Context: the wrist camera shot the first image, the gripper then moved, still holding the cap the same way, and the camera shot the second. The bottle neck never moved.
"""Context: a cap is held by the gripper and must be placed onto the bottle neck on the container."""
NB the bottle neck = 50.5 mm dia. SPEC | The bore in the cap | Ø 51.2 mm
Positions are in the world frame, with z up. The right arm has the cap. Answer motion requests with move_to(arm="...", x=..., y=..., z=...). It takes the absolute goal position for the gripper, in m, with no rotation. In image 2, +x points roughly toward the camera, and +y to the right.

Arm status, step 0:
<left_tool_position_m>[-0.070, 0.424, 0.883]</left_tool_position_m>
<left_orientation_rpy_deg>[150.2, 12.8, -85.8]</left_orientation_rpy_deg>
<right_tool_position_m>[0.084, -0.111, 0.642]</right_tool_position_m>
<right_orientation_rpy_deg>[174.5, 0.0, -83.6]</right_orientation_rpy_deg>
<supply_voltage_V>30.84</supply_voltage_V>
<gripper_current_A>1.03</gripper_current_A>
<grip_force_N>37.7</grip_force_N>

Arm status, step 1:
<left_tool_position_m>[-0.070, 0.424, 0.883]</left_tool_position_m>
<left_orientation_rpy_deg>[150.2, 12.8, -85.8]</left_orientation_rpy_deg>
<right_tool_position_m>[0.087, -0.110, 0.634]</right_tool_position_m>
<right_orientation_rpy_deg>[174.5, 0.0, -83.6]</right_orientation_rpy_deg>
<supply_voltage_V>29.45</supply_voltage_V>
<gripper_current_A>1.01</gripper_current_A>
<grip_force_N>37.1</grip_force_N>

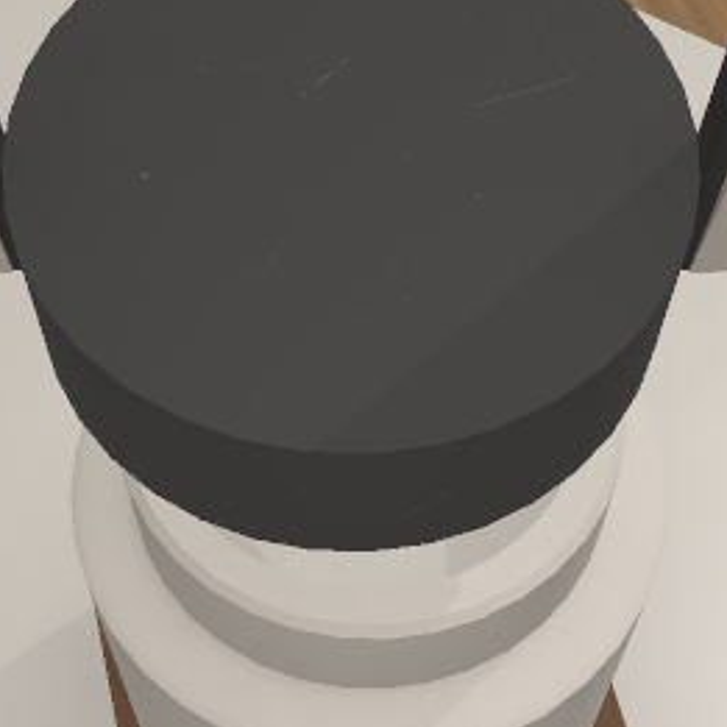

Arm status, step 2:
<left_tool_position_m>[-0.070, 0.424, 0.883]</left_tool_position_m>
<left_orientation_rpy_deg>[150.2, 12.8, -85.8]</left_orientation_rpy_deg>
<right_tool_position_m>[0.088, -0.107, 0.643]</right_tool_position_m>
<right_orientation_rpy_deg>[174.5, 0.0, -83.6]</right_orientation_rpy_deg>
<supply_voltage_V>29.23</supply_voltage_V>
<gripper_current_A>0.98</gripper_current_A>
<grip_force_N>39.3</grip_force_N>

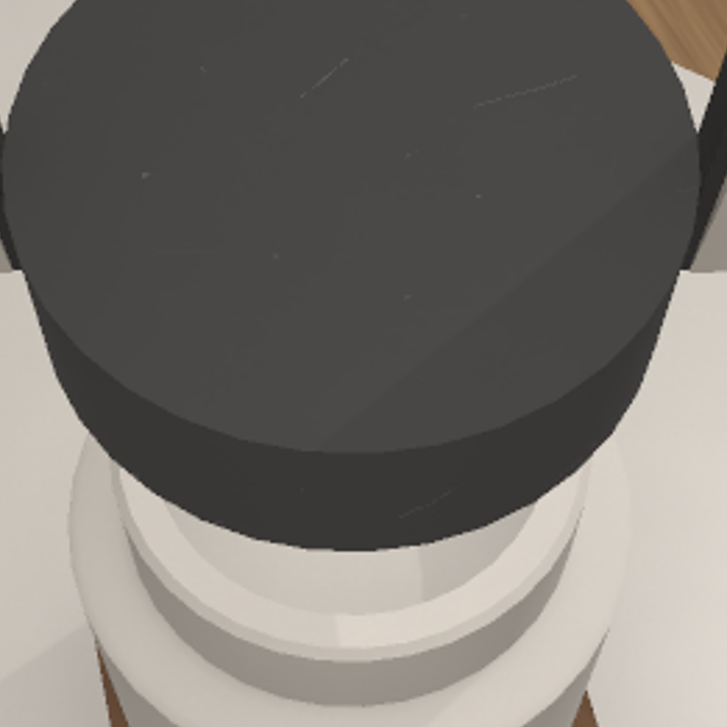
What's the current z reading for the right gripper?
0.643

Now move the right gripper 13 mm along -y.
move_to(arm="right", x=0.088, y=-0.120, z=0.643)

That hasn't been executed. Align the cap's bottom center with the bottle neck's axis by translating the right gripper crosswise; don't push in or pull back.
move_to(arm="right", x=0.088, y=-0.107, z=0.643)
